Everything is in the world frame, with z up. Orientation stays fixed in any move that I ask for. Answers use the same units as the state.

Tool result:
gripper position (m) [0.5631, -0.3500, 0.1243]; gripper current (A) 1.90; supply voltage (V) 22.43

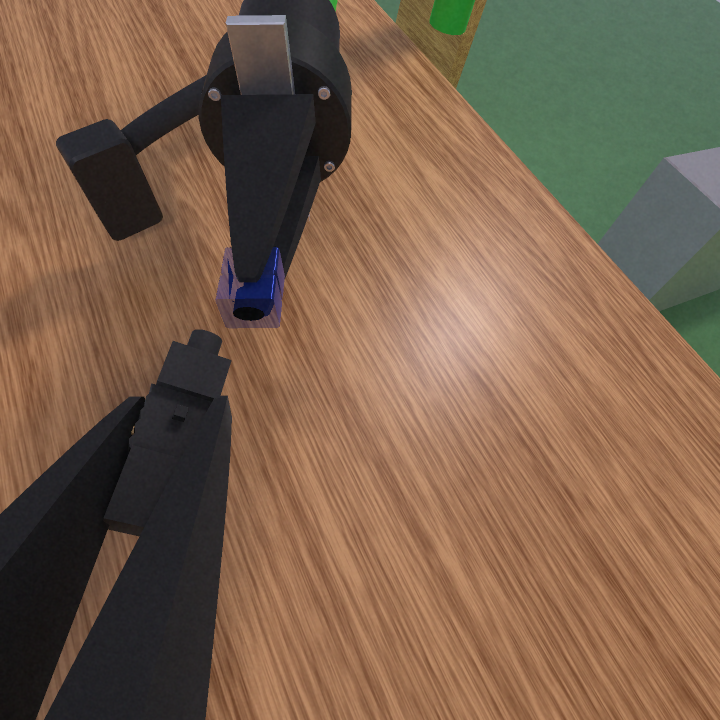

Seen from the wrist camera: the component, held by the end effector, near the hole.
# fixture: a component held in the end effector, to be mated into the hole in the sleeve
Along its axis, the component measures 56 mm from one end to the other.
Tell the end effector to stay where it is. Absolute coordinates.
[0.5631, -0.3500, 0.1243]
